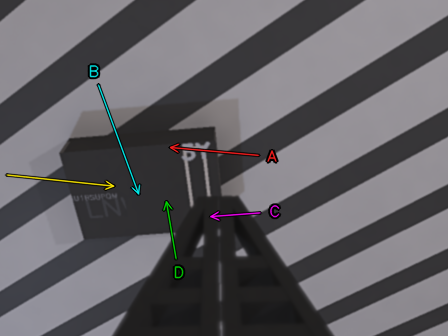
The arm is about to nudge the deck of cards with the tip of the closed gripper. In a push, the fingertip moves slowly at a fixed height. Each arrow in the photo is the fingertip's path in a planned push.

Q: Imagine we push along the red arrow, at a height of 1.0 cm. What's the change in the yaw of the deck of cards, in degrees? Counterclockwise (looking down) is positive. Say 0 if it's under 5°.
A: 22
